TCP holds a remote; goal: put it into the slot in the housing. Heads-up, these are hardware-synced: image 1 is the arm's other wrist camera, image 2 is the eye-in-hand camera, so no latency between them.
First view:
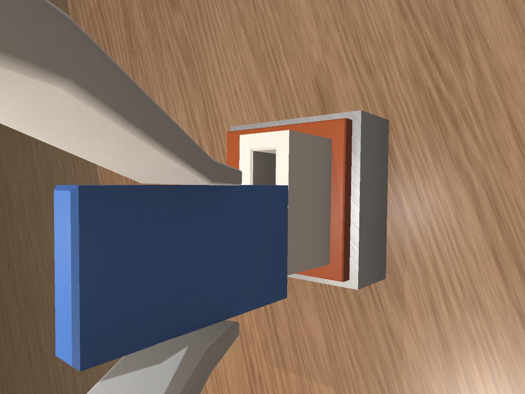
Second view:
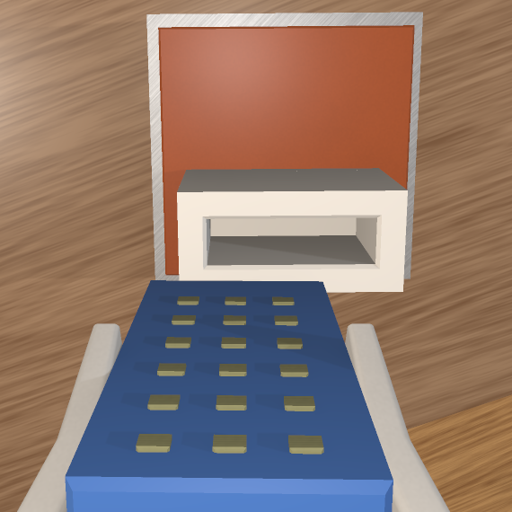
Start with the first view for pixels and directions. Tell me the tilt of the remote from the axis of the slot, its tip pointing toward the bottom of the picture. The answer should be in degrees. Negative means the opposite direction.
-1
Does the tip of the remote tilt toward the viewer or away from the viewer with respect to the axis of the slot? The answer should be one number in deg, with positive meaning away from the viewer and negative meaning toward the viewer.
-1
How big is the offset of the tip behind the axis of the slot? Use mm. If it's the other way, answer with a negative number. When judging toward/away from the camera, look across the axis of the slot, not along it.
-12
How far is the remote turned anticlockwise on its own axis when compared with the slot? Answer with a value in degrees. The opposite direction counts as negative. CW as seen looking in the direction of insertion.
0
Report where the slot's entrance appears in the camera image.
[262, 202]
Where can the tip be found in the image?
[277, 240]
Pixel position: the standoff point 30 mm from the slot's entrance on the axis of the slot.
[212, 203]
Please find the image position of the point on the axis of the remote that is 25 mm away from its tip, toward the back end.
[235, 247]
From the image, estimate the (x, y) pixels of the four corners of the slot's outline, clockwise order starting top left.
[251, 150], [274, 149], [273, 255], [250, 252]
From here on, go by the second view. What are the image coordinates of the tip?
[236, 300]
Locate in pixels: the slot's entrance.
[291, 242]
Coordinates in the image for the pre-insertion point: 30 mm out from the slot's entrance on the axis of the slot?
[303, 279]
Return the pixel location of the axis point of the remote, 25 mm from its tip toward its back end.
[235, 339]
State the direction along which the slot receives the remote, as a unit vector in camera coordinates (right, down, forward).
[0.00, -0.20, 0.98]
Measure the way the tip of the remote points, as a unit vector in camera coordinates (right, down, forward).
[0.02, -0.19, 0.98]
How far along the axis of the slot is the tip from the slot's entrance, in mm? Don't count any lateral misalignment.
6 mm
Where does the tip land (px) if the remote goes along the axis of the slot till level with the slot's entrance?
[236, 292]
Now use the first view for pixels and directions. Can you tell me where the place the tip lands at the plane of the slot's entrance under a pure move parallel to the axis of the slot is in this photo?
[287, 238]
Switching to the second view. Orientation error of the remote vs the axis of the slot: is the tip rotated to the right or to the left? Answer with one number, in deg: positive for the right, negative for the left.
1
